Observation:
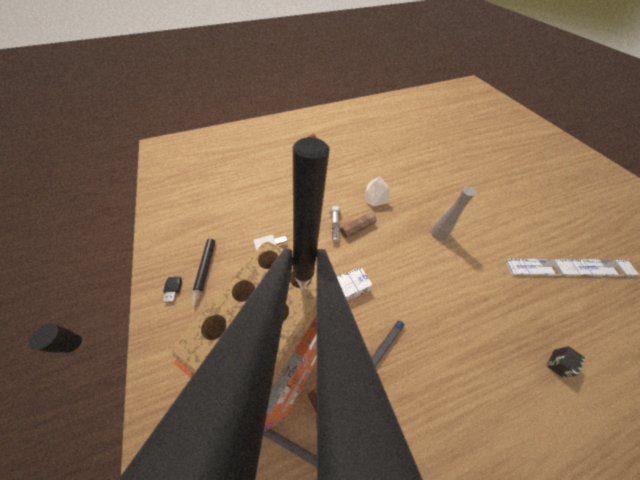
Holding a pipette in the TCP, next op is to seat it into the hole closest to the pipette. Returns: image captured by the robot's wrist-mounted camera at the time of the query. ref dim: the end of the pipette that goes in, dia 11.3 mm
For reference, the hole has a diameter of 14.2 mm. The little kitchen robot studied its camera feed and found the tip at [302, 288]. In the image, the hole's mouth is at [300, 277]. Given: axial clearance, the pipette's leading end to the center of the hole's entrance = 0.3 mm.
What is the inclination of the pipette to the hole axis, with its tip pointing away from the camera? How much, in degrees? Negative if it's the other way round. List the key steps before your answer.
Tip at [302, 288]
50 mm back along its center line: [305, 235]
If it were straight, that would be at [297, 243]
The difference has a component of 7.7 px further from the camera
At about 1.82 px/mm, that's 7.7 / 1.82 = 4.2 mm
Its back end leans asin(4.2 / 50) = 5° that way, so its tip points nearer to the camera
Answer: -5
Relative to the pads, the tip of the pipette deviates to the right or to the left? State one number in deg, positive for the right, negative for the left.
-4
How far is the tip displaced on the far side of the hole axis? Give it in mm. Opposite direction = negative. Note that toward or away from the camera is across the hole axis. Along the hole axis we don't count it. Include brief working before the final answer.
Tip at [302, 288], hole at [300, 277]
Gap along the axis ≈ 0.3 mm
Pushed straight in, it lands at [302, 288]
Its miss has a component of 10.7 px nearer to the camera
Scale that way ≈ 1.47 px/mm
Offset = 10.7 / 1.47 = 7.3 mm
Answer: -7.3
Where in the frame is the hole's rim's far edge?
[299, 267]
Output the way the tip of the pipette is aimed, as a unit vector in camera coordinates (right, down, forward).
[-0.07, 0.63, 0.77]
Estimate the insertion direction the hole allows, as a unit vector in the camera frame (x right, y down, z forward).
[0.00, 0.56, 0.83]
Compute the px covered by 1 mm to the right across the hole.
1.6
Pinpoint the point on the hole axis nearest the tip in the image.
[300, 277]
